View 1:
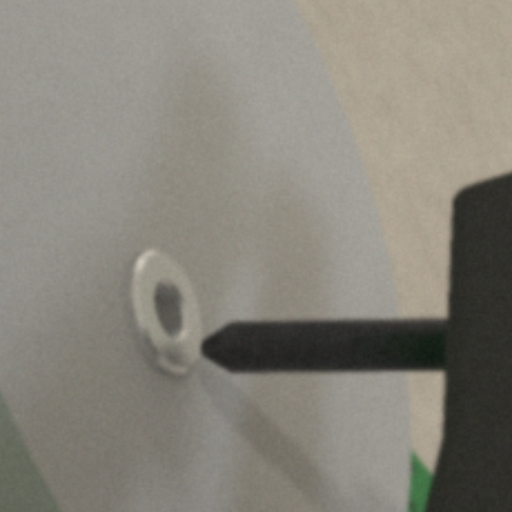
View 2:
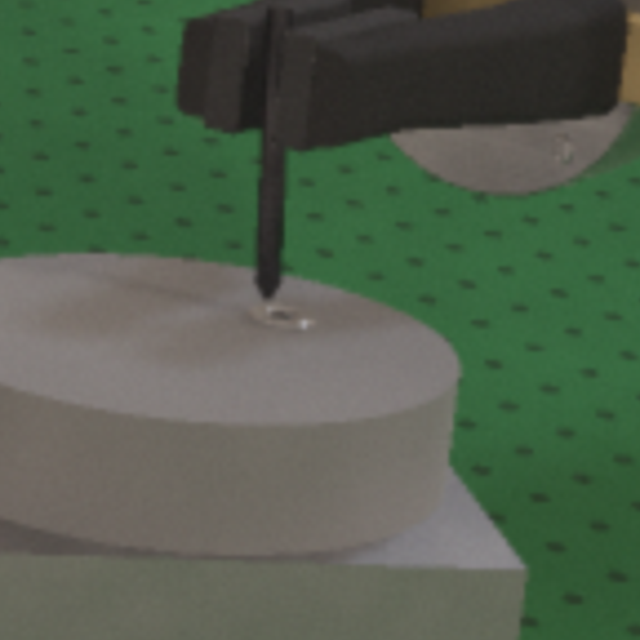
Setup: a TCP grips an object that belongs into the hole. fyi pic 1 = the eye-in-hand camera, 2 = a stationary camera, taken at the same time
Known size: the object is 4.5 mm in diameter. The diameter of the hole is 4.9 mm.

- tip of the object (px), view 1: x=204, y=347
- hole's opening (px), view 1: x=171, y=309
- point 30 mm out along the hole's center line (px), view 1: x=491, y=212
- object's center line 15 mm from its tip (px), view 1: x=367, y=345
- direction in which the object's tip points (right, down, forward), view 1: [-0.96, 0.06, 0.27]
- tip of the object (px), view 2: x=267, y=299
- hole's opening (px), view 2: x=282, y=314
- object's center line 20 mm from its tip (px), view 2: x=272, y=175
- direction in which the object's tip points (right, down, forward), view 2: [-0.04, 0.99, -0.11]
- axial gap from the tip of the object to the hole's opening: 1.2 mm
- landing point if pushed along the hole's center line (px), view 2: x=266, y=306
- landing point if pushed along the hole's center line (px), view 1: x=192, y=351
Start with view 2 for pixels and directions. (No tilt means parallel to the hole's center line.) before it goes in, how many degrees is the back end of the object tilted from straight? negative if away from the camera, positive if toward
-13°
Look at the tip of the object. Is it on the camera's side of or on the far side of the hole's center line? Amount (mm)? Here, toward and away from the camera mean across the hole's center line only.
3.3 mm to the far side
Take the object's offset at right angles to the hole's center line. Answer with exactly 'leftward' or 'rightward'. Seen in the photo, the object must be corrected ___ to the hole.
rightward
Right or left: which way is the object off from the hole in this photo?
It's off to the left.
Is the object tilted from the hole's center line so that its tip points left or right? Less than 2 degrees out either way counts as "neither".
right
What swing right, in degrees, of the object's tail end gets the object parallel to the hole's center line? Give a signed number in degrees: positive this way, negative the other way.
4
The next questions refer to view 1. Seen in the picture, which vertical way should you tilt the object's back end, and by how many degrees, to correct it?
Up, 14°
